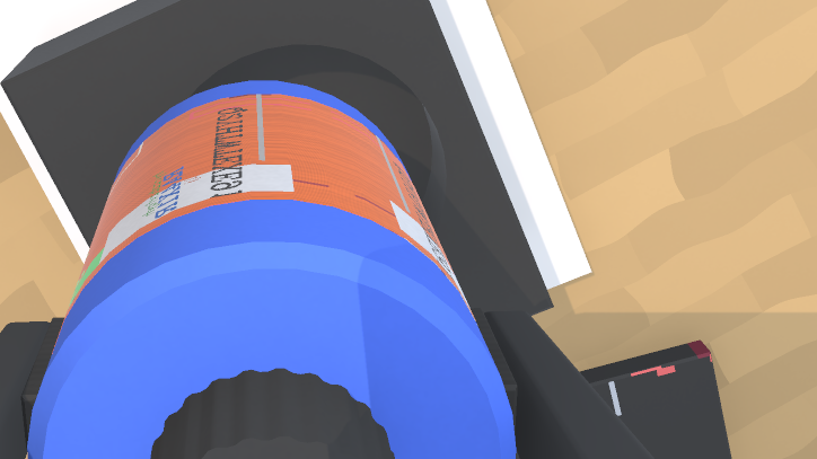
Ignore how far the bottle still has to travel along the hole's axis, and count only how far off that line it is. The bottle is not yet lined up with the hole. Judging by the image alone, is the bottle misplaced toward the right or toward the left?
Toward the left
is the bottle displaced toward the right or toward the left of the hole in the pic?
toward the left
